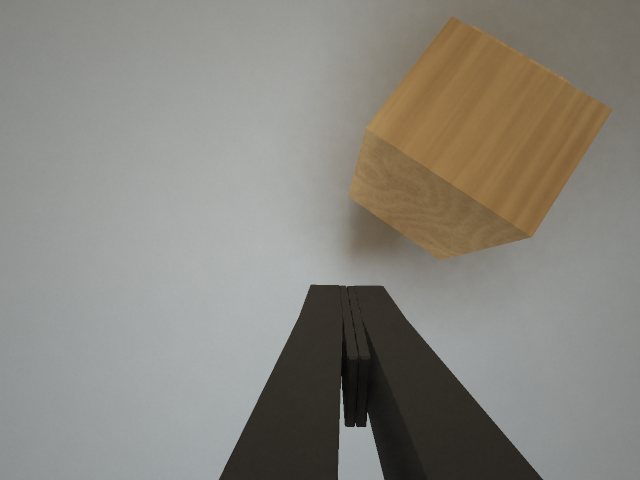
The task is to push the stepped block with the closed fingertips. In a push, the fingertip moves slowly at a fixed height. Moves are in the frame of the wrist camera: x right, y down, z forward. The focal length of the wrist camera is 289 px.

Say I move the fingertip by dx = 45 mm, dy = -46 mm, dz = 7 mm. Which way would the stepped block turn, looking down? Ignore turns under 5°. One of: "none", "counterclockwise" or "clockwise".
counterclockwise
